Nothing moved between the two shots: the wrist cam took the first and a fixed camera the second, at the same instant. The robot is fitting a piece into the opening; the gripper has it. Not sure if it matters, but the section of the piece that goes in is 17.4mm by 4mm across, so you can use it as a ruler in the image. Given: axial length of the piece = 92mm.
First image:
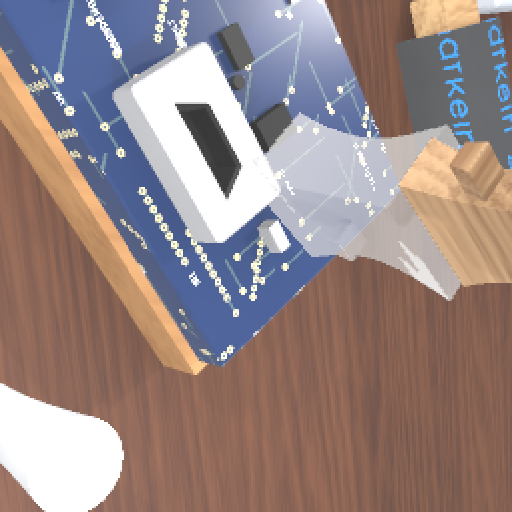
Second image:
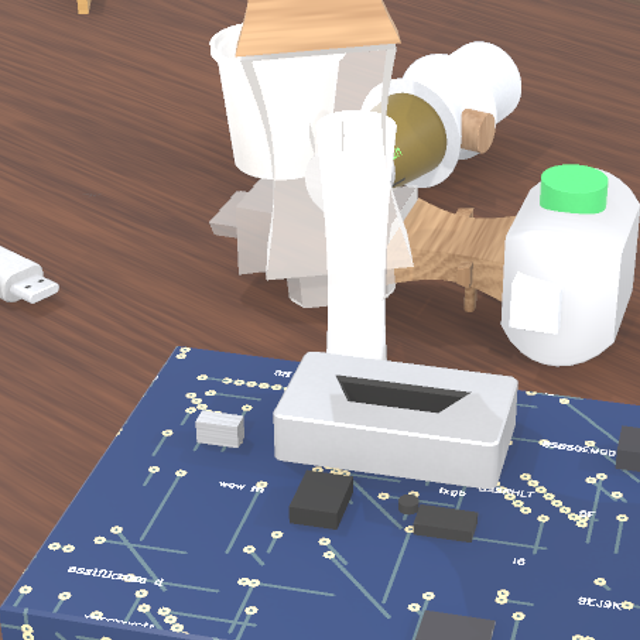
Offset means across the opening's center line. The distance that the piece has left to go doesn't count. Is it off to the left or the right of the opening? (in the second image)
left
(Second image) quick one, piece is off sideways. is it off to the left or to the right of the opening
to the left
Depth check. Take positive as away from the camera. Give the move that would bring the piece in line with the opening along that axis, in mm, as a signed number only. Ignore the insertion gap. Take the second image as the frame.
-3.0
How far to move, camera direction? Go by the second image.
3.0 mm toward the camera.
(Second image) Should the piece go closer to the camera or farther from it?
Closer
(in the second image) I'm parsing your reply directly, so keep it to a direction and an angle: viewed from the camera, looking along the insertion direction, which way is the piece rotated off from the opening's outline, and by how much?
counterclockwise 16.4°
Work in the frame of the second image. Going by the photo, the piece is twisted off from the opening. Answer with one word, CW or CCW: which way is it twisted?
CCW
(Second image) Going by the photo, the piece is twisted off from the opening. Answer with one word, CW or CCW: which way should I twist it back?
CW
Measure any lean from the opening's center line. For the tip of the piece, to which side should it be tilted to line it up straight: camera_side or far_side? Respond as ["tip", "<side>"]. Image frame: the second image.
["tip", "far_side"]
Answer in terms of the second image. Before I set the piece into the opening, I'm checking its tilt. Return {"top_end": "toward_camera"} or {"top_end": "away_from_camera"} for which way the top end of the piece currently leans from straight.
{"top_end": "away_from_camera"}
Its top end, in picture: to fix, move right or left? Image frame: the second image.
right
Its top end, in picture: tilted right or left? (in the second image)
left
